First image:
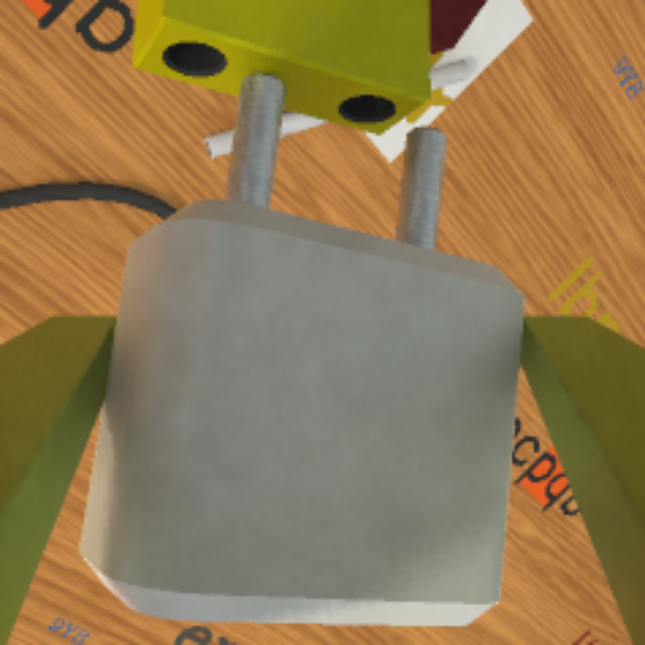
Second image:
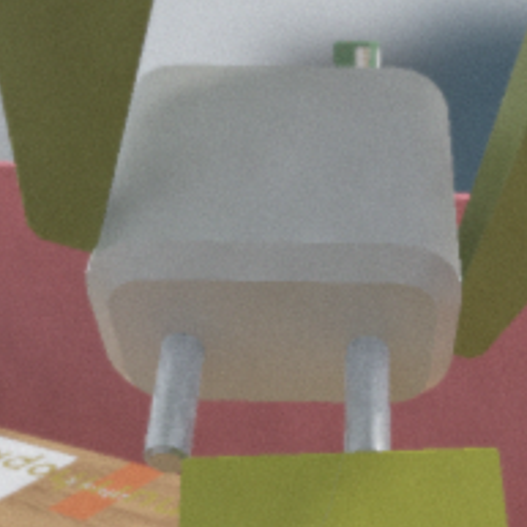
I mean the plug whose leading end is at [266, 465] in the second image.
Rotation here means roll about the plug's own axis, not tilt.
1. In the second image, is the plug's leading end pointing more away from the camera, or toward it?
Toward
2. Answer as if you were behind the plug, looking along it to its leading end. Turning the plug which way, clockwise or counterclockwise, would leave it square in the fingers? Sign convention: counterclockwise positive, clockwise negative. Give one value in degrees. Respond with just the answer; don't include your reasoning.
27
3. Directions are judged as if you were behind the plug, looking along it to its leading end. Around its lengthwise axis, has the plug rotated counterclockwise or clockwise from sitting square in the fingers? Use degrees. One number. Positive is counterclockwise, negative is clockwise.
-27
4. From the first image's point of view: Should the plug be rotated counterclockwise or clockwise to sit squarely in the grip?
Counterclockwise
